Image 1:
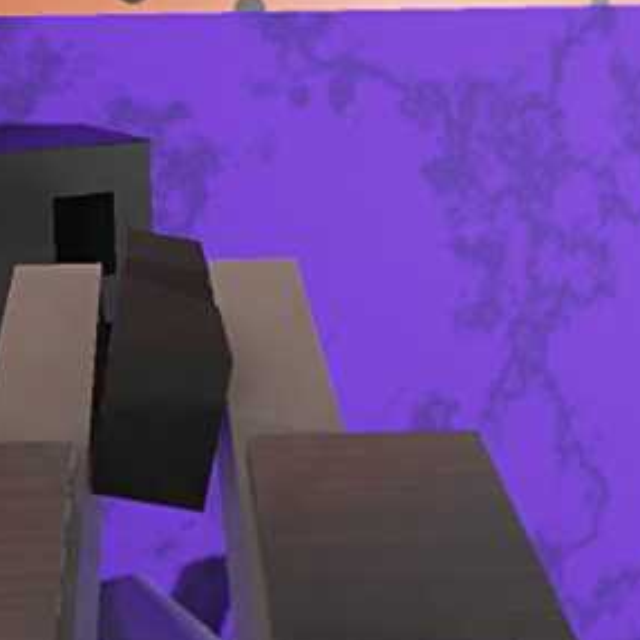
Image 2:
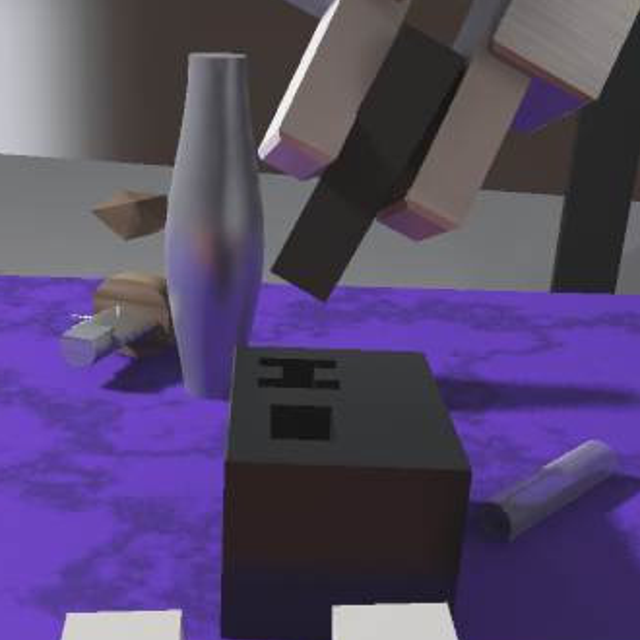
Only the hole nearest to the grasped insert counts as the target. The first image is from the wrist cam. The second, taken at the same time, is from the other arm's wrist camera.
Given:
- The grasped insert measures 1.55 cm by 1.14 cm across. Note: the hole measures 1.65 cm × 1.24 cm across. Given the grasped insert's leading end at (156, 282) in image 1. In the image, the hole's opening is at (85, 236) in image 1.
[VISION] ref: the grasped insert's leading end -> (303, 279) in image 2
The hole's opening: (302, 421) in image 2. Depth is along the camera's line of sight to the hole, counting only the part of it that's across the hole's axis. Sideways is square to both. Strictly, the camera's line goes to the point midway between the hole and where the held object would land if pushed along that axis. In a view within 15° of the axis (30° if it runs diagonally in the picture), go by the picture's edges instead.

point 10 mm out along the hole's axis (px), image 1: (105, 248)
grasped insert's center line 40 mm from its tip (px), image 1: (159, 395)
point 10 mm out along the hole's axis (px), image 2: (304, 374)
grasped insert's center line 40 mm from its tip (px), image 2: (415, 79)
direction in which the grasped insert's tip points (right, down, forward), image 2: [-0.46, 0.81, 0.37]
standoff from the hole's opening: 28 mm
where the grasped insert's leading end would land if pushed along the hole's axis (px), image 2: (296, 419)
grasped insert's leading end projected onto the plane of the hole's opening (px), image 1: (90, 242)
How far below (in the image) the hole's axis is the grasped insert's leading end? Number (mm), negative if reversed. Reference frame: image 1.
0
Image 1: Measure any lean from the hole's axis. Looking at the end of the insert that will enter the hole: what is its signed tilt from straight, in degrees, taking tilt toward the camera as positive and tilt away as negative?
-21.5°
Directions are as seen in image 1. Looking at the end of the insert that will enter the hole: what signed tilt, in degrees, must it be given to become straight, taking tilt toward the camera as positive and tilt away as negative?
21.5°
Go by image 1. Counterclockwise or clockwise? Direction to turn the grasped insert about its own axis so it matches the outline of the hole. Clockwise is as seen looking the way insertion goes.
counterclockwise
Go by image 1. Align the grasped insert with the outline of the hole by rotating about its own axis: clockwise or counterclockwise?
counterclockwise
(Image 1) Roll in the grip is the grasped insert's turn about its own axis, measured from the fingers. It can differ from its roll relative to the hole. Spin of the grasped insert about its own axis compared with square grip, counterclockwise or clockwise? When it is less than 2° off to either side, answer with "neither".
clockwise
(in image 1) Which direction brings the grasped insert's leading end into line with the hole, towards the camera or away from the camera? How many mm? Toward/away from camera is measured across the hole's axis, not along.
towards, 2 mm
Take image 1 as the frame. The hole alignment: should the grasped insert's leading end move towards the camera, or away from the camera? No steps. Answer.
towards
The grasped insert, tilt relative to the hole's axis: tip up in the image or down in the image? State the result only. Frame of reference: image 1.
up
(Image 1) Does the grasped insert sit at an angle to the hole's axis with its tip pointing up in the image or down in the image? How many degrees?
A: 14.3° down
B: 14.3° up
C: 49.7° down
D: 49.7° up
B
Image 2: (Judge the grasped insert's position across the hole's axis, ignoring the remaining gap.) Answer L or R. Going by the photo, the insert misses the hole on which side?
L
